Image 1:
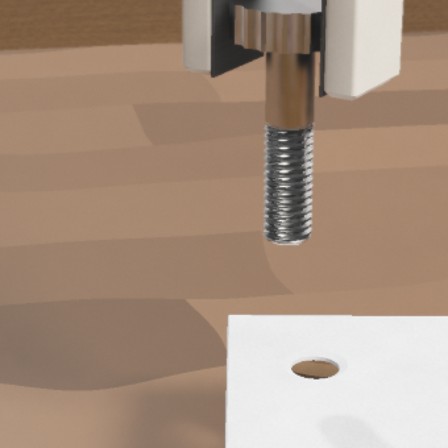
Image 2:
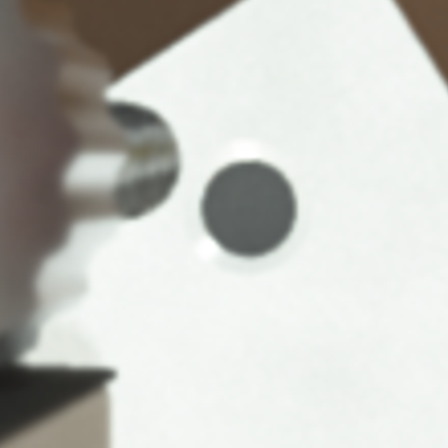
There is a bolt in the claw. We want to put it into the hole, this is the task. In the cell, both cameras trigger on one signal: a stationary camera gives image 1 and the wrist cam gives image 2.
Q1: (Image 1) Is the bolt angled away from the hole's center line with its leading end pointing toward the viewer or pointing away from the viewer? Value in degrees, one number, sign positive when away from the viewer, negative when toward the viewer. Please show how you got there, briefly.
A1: If it were straight, the bolt would be seen about 68° from end-on
It's seen about 68° from end-on
Its back end leans 68 - 68 = 0°
Answer: 0

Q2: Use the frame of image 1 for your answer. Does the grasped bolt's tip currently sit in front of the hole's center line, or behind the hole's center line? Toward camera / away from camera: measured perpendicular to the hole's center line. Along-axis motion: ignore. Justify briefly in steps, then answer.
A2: Leading end at [287, 236], hole at [315, 364]
Gap along the axis ≈ 35.5 mm
Pushed straight in, it lands at [284, 366]
Its miss has a component of 3.5 px toward the viewer
Scale that way ≈ 1.82 px/mm
Offset = 3.5 / 1.82 = 1.9 mm
Answer: In front
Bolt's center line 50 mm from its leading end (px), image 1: [291, 37]
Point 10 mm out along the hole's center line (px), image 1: [316, 328]
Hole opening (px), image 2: [246, 208]
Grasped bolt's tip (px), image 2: [126, 161]
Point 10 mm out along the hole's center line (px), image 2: [230, 211]
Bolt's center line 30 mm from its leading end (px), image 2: [19, 161]
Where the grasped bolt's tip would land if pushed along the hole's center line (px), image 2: [204, 162]

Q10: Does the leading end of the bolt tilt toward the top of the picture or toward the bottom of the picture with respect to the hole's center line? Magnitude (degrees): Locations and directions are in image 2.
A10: 0 degrees
